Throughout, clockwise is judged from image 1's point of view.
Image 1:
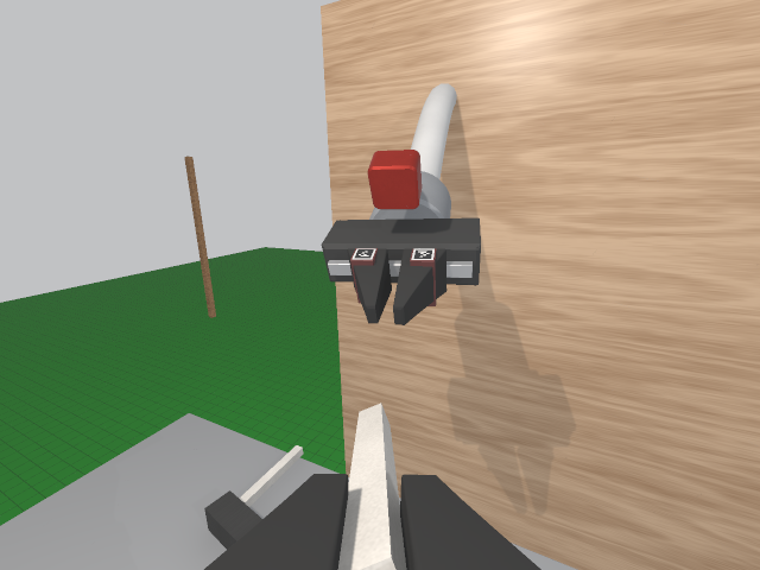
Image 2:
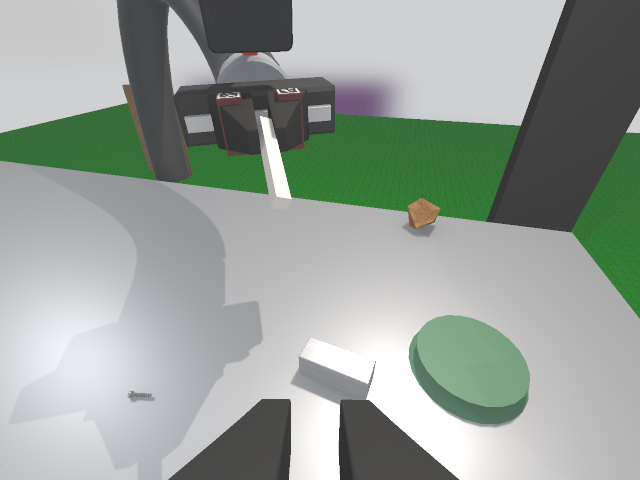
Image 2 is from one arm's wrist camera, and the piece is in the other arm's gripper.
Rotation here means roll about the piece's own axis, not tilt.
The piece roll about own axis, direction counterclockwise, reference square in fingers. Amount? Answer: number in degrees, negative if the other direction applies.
22.3
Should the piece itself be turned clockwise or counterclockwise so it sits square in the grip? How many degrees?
clockwise, 22.3°
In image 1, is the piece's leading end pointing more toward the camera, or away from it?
away
